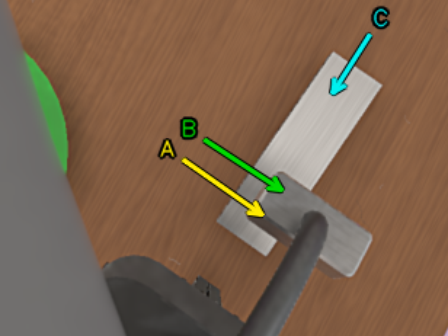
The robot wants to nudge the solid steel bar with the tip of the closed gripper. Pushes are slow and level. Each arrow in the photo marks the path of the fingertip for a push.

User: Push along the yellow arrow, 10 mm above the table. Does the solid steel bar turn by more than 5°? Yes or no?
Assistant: Yes
